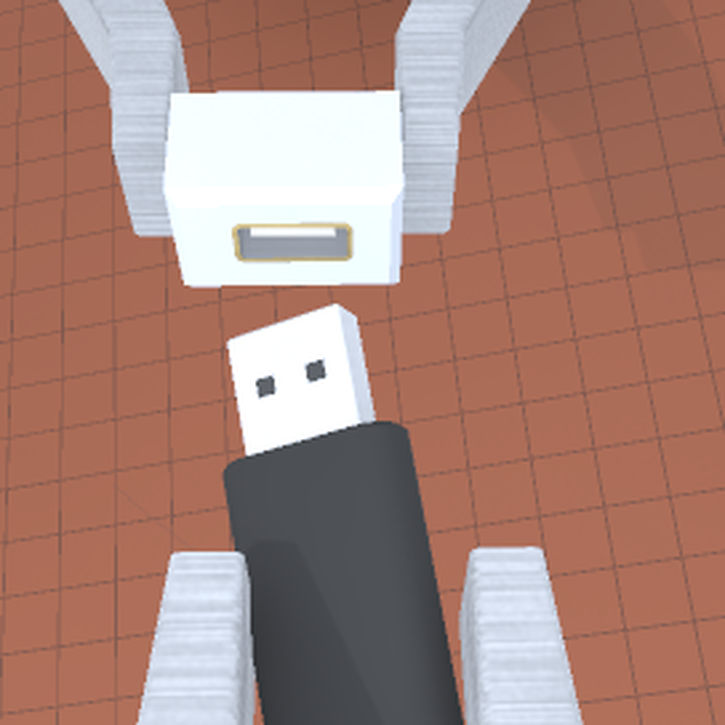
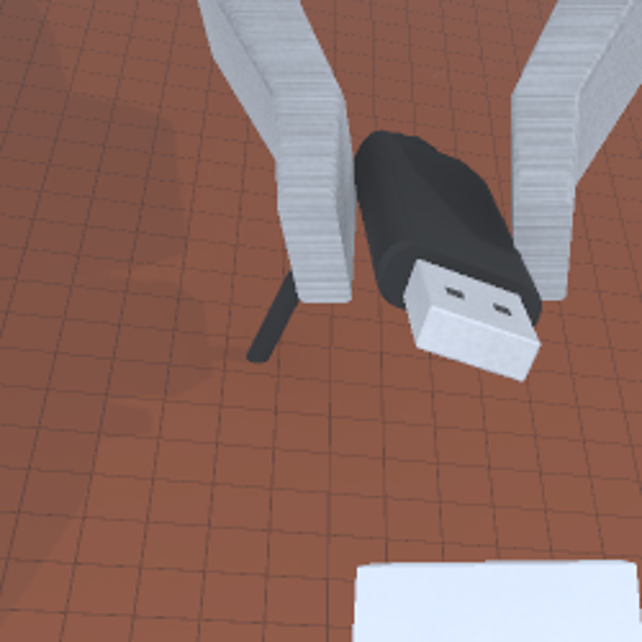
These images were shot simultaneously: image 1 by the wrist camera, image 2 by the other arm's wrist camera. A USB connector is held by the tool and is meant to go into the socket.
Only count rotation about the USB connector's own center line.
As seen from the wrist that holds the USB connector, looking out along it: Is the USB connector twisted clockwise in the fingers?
no
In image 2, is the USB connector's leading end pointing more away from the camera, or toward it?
toward
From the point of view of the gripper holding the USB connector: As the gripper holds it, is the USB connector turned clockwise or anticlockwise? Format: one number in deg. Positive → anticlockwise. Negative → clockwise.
24
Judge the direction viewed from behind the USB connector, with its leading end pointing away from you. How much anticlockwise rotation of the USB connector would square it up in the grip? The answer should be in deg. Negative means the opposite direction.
-24
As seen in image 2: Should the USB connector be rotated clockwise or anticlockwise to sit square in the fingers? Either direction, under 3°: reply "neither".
anticlockwise
